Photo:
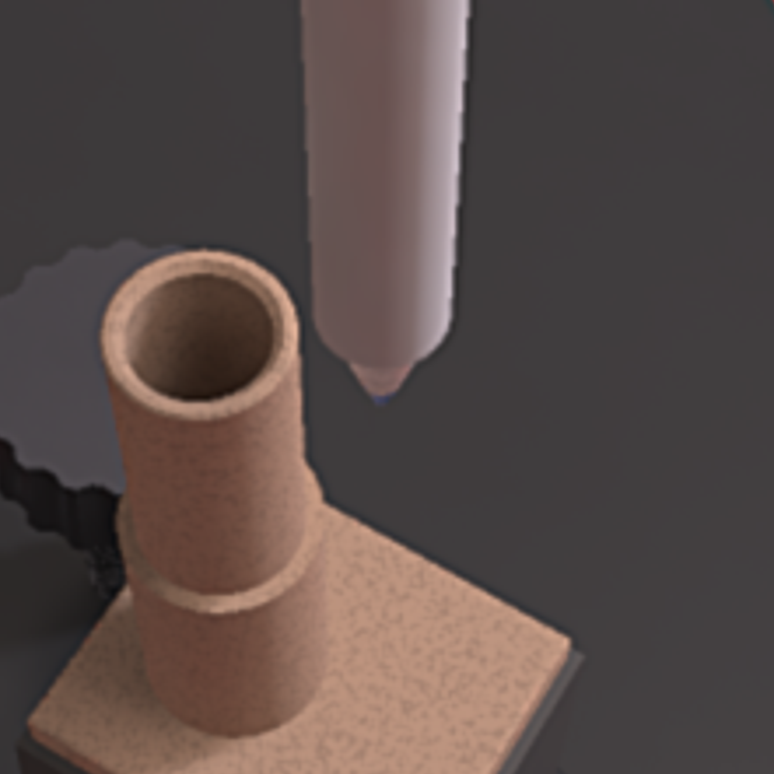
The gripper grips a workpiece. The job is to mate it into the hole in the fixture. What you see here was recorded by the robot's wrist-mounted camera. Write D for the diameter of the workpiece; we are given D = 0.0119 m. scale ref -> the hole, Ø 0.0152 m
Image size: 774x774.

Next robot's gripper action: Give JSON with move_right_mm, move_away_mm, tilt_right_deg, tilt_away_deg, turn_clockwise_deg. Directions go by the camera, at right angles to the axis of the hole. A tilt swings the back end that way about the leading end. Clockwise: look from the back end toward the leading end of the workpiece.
{"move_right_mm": -17.2, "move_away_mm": 15.4, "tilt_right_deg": 0, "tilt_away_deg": 0, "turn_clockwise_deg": 0}

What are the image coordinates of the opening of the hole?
[198, 332]

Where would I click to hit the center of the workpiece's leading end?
[380, 399]

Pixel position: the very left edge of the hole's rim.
[122, 336]

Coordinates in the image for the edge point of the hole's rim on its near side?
[201, 398]

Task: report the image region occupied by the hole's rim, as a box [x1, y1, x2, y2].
[122, 268, 274, 397]

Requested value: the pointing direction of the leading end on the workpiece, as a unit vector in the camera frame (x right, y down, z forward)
[0.01, 0.53, 0.85]

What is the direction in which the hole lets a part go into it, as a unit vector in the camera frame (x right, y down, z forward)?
[0.01, 0.53, 0.85]

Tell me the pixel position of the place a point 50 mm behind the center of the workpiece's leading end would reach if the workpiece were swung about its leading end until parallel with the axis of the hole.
[383, 71]

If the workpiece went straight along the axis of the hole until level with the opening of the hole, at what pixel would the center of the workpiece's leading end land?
[380, 456]
